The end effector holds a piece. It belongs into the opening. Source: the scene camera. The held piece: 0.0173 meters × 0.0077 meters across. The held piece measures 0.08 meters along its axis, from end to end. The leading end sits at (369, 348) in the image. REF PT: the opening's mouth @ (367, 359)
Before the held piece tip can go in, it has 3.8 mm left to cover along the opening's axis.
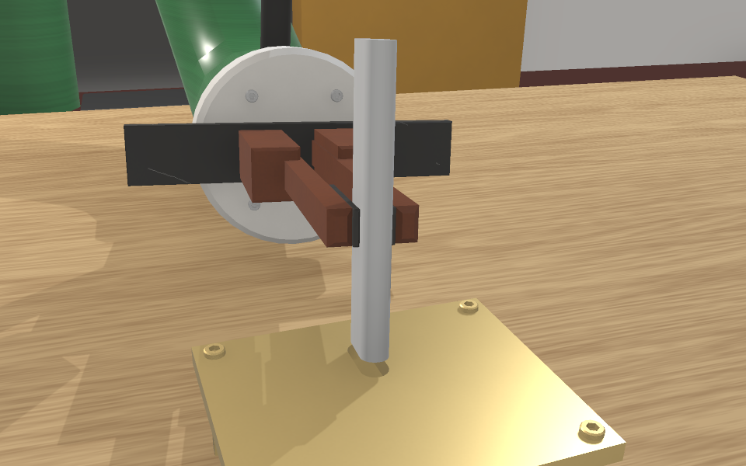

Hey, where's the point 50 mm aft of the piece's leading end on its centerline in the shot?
(372, 163)
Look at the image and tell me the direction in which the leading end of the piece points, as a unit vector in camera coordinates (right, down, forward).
[-0.02, 0.96, 0.27]
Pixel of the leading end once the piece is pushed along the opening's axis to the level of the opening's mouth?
(369, 360)
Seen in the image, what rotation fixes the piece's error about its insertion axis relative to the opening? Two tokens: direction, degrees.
anticlockwise 6
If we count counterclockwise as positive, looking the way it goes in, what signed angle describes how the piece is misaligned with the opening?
-6°
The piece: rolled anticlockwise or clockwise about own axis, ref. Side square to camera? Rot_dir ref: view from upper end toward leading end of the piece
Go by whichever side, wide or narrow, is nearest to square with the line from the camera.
anticlockwise
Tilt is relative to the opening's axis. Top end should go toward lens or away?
toward
